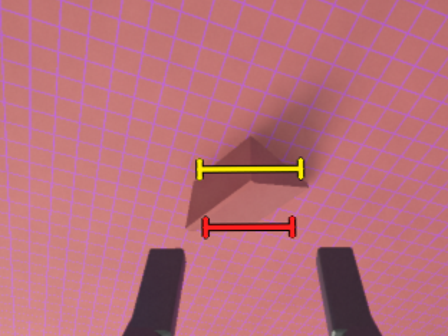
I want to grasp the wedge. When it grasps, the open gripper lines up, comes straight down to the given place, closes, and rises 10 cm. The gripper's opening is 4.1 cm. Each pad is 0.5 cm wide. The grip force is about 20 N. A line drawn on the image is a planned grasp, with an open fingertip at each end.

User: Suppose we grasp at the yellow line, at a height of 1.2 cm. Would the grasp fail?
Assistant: Yes
